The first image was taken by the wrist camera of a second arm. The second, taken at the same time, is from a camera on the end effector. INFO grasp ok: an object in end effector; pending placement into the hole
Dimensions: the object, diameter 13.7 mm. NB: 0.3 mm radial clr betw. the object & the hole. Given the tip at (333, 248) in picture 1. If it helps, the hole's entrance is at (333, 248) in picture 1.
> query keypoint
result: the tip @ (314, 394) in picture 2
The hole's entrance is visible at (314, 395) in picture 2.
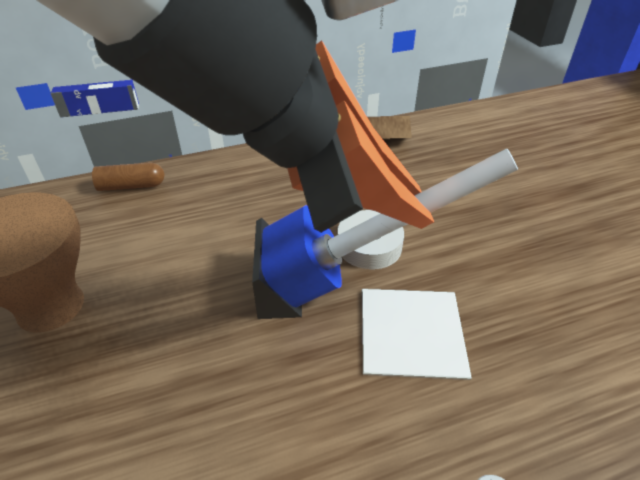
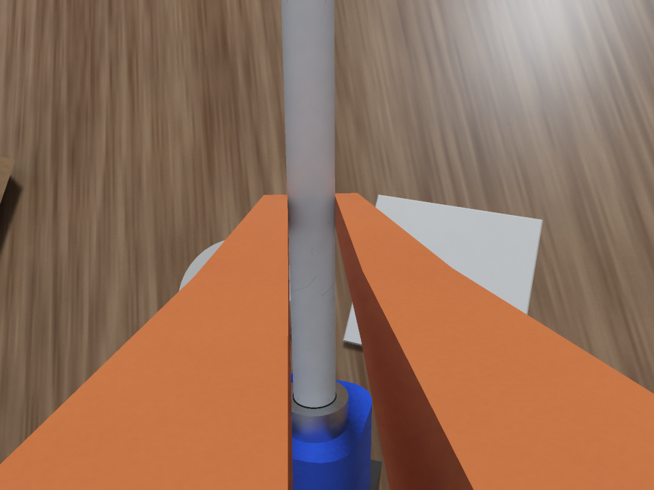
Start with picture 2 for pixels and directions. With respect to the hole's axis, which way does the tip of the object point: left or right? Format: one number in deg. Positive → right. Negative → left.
0
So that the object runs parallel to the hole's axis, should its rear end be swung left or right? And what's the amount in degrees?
0 degrees
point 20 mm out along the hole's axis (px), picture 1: (359, 235)
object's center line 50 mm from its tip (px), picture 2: (312, 249)
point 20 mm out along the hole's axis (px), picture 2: (313, 340)
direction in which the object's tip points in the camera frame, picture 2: [0.01, 0.95, 0.31]
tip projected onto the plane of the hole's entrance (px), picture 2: (314, 395)
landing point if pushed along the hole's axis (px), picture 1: (333, 249)
